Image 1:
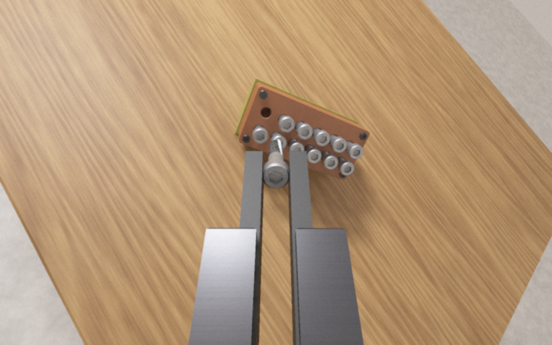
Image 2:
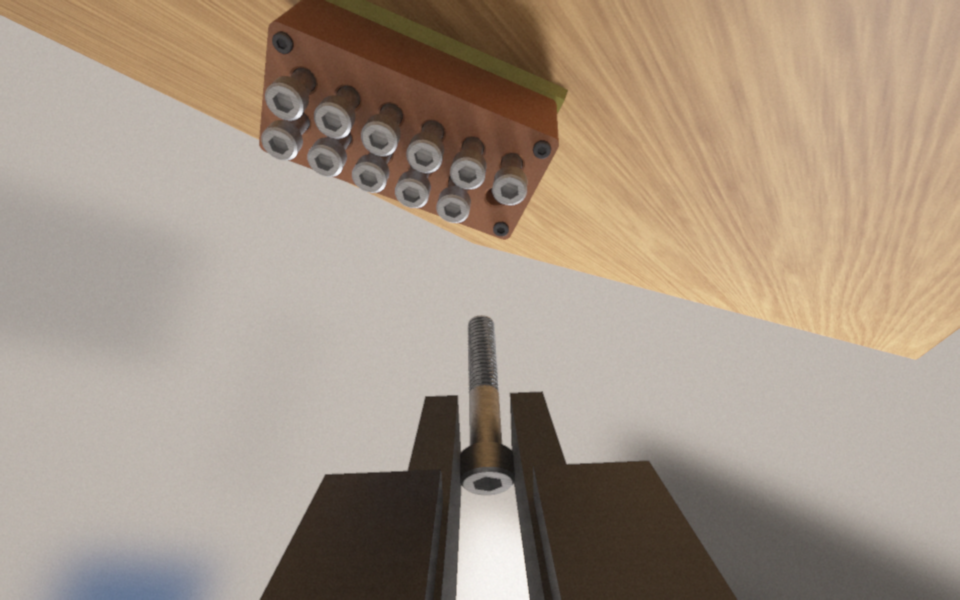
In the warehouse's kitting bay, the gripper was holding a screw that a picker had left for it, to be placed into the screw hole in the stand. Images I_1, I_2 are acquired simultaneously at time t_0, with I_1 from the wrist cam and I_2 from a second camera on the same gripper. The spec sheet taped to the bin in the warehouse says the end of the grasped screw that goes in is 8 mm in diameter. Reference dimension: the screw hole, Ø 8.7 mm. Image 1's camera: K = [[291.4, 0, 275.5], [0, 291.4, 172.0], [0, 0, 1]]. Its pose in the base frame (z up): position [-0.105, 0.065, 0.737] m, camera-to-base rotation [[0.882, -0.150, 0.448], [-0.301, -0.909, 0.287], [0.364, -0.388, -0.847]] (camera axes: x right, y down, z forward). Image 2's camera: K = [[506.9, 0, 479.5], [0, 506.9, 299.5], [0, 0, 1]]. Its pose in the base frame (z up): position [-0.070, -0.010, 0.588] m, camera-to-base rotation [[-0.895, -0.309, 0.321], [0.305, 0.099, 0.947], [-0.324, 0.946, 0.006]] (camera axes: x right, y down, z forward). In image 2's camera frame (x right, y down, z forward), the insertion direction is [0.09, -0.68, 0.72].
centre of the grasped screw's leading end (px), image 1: (275, 144)
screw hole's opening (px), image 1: (266, 112)
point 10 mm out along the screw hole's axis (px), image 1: (267, 115)
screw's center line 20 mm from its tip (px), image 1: (275, 155)
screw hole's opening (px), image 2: (495, 197)
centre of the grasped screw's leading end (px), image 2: (480, 324)
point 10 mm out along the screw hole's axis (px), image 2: (494, 211)
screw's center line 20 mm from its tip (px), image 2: (483, 378)
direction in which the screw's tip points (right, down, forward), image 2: [-0.03, -0.69, 0.73]
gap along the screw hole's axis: 76 mm
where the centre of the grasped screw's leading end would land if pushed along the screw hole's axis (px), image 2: (496, 187)
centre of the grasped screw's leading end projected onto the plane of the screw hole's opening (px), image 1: (265, 118)

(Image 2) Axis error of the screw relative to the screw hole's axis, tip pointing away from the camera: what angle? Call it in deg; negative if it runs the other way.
0.5

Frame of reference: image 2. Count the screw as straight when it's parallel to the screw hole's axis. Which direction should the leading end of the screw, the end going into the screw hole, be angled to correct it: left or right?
right

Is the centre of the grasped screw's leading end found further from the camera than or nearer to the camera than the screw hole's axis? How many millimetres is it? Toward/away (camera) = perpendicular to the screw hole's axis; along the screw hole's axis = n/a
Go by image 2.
4 mm nearer
